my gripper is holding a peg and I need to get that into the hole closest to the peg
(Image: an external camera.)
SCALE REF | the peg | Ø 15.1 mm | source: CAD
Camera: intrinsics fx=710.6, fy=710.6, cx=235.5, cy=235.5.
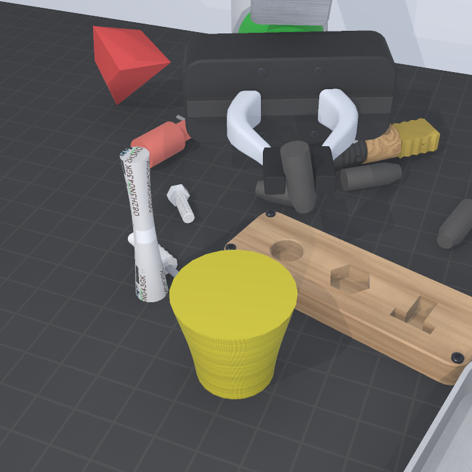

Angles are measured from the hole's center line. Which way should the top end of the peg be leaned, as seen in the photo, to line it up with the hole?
Right
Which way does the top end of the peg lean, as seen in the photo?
Left
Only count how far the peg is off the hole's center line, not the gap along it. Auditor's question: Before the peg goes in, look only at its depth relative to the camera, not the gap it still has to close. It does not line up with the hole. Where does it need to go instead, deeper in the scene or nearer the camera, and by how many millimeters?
Nearer the camera, 2.0 mm
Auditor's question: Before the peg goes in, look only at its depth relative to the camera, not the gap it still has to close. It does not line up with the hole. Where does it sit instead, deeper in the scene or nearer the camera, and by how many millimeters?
Deeper in the scene, 2.0 mm
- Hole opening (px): (287,249)
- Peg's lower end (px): (304,207)
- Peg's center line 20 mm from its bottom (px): (299,179)
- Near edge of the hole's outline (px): (286,260)
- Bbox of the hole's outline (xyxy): [270, 239, 303, 260]
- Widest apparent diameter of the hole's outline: 33 px
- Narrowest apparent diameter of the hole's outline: 21 px
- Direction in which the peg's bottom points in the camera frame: [0.19, 0.75, 0.63]
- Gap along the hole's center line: 29.7 mm
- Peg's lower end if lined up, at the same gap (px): (288,209)
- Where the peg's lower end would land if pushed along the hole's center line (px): (302,248)
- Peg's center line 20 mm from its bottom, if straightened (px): (306,178)
